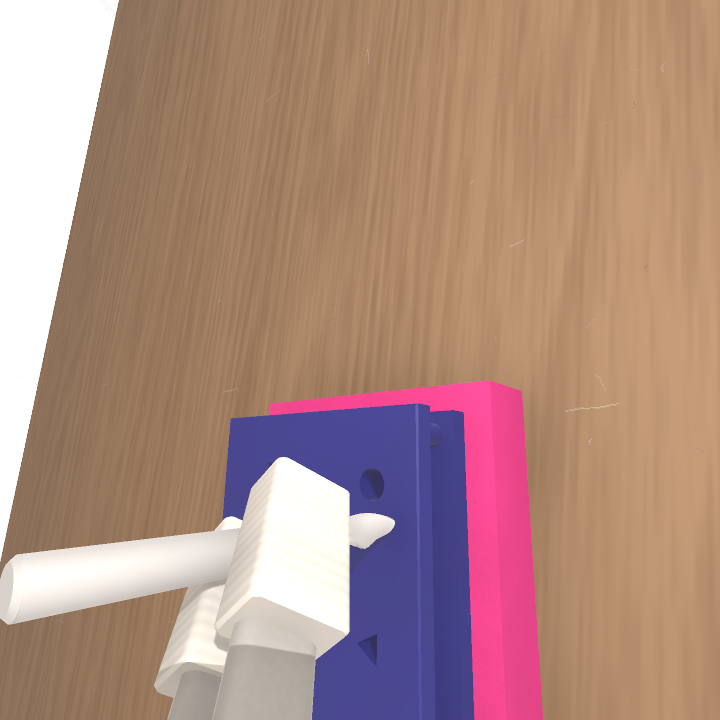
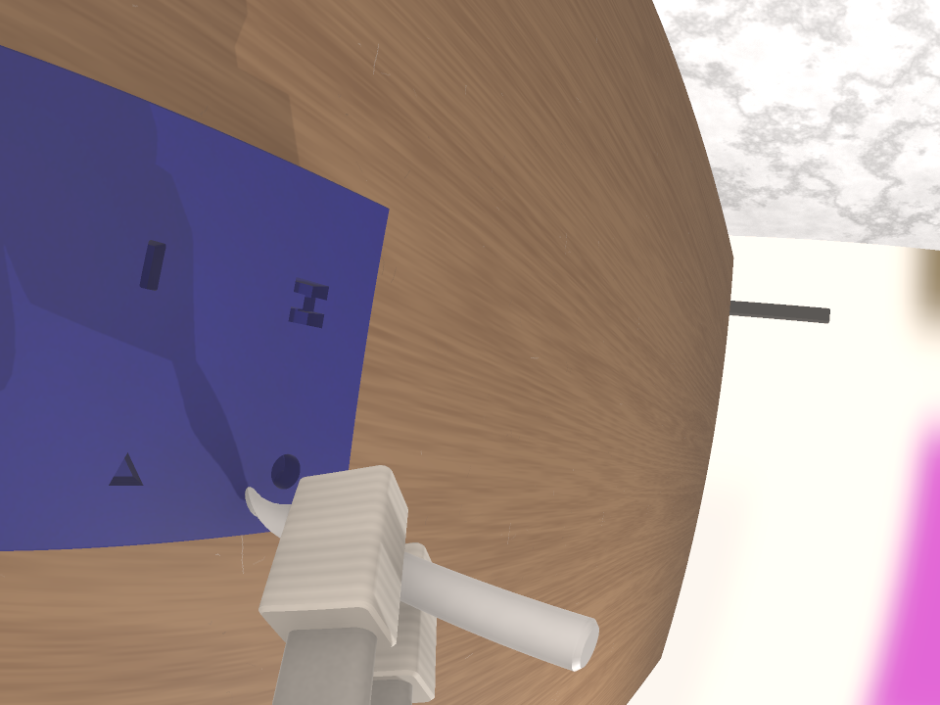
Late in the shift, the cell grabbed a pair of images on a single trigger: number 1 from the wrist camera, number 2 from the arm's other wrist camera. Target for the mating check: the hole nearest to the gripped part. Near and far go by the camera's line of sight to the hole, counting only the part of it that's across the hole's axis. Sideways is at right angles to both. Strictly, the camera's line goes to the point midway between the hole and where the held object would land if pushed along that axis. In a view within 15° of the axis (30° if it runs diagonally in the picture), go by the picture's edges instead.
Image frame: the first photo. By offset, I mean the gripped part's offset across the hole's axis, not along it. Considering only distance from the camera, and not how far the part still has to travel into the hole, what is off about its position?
It is too close to the camera

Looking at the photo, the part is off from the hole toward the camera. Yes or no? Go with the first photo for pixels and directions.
Yes

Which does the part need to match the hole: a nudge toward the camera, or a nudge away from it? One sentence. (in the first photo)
It needs a nudge away from the camera.

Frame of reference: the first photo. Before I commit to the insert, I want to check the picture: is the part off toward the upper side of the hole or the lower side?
It's off toward the lower side in the picture.

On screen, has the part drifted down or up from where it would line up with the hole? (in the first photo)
Down

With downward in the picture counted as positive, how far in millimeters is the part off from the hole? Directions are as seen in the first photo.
+9 mm
